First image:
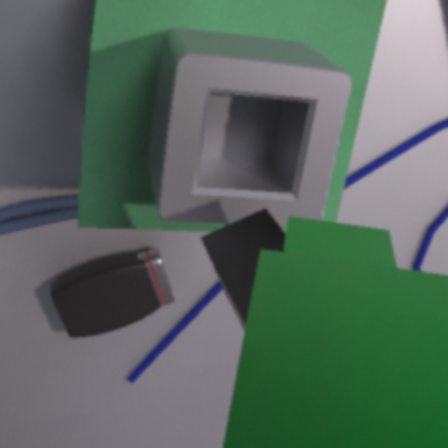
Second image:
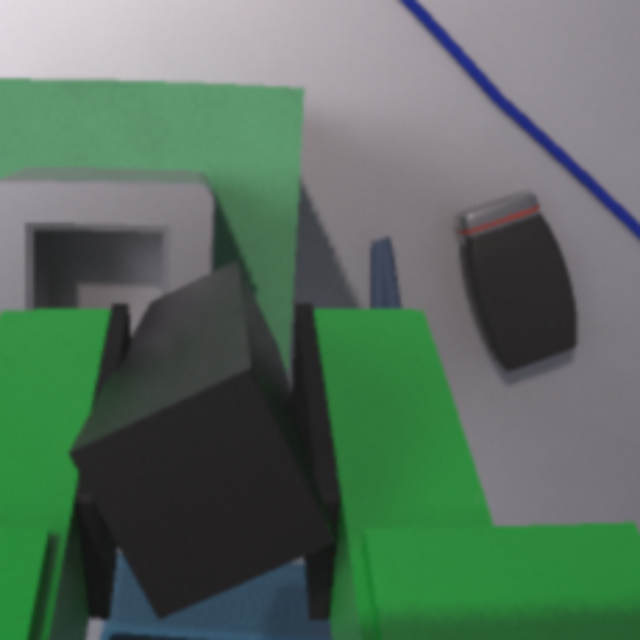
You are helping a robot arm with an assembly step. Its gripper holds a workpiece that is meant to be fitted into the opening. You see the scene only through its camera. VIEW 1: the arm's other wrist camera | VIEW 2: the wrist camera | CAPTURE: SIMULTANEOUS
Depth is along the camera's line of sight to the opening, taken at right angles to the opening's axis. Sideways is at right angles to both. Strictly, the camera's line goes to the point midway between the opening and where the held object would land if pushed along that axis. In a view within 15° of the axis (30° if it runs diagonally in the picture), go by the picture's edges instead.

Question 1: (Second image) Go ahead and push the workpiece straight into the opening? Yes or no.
No. Swing the workpiece's back end 4° toward the bottom of the picture, pivoting on its tip. Turn it 28° clockwise, as seen from its back end. Shift the workpiece 18.7 mm to the left. Then slide it straight in.

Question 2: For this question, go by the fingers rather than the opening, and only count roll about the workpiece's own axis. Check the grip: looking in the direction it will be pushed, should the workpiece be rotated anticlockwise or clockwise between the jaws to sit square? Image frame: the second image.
It should be rotated clockwise between the jaws.
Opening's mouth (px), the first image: (254, 146)
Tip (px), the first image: (244, 251)
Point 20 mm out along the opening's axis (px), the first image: (275, 180)
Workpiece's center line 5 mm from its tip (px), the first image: (251, 261)
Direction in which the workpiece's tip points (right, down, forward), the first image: [-0.35, -0.55, 0.76]
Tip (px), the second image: (214, 323)
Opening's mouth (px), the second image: (96, 295)
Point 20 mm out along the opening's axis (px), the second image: (84, 322)
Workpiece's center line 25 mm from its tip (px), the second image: (212, 353)
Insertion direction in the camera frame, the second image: [-0.03, -0.28, 0.96]
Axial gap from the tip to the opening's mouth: 11.8 mm
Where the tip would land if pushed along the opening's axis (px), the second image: (212, 308)
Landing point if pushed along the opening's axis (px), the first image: (234, 227)
